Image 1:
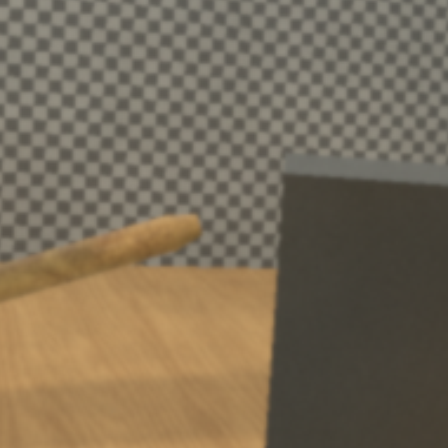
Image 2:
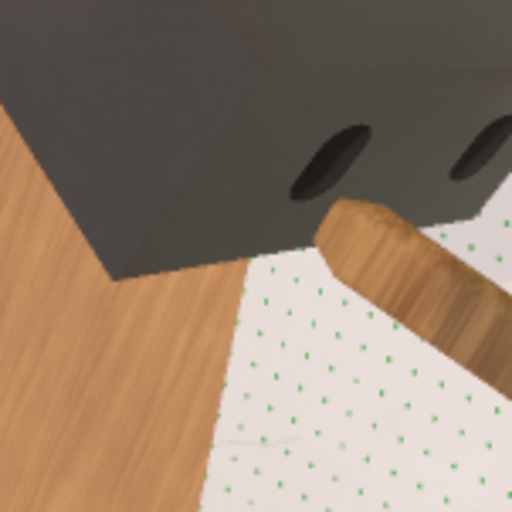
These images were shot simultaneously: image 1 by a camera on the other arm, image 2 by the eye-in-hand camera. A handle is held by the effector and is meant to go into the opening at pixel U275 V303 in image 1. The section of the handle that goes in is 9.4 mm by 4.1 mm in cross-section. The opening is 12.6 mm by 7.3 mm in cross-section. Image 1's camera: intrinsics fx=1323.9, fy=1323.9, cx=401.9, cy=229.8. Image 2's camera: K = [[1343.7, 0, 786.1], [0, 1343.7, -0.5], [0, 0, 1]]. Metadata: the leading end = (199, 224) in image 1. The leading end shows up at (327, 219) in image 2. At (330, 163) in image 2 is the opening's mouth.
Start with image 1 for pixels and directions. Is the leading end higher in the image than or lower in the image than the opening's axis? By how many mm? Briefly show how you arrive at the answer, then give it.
Leading end at (199, 224), opening at (275, 303)
Gap along the axis ≈ 10.7 mm
Pushed straight in, it lands at (279, 230)
Its miss has a component of 73.0 px toward the top of the picture
Scale that way ≈ 7.33 px/mm
Offset = 73.0 / 7.33 = 10.0 mm
=> higher, 10.0 mm
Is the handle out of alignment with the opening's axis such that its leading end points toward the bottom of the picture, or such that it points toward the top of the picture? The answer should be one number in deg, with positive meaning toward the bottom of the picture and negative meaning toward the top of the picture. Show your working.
Leading end at (199, 224)
20 mm back along its center line: (52, 268)
If it were straight, that would be at (47, 214)
The difference has a component of 53.7 px toward the bottom of the picture
At about 7.58 px/mm, that's 53.7 / 7.58 = 7.1 mm
Its back end leans asin(7.1 / 20) = 21° that way, so its leading end points toward the top of the picture
=> -21
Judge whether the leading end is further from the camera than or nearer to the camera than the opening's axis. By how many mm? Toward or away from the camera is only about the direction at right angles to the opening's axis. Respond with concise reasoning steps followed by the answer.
Image 1: leading end at (199, 224), opening at (275, 303)
Image 2: leading end at (327, 219), opening at (330, 163)
Let g be the gap along the axis, d the offset away from image 1's camera, and s the offset downward in image 1
s ≈ -10.0 mm
In image 1 it looks 10.7 mm out along the axis: 1.0 g = 10.7
In image 2 it looks -3.5 mm across the axis (right is positive): -0.68 d + 0.74 s = -3.5
Solving: g = 10.7 mm, d = -5.7 mm
=> nearer, 5.7 mm
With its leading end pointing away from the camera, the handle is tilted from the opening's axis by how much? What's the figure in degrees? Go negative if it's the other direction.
4
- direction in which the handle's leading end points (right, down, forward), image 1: [0.95, -0.29, 0.15]
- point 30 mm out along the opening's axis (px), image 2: (479, 365)
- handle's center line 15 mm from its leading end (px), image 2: (445, 301)
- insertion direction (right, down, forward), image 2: [-0.65, -0.68, 0.35]
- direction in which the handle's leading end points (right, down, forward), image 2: [-0.83, -0.56, 0.05]
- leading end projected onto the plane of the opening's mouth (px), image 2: (274, 145)
